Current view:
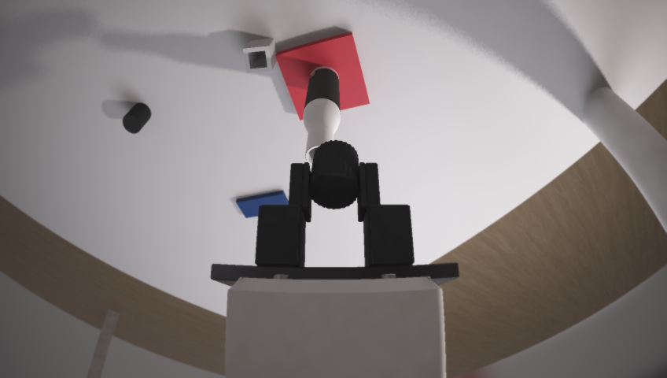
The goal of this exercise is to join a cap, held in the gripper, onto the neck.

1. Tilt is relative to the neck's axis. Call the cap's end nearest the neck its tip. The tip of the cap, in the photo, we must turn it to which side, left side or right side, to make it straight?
left
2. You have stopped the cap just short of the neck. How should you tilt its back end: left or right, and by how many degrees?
Right, 3°
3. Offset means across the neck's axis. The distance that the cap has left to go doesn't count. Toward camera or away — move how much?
8.1 mm away from the camera.
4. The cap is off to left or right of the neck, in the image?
Right
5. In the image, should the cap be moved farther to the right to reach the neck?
No
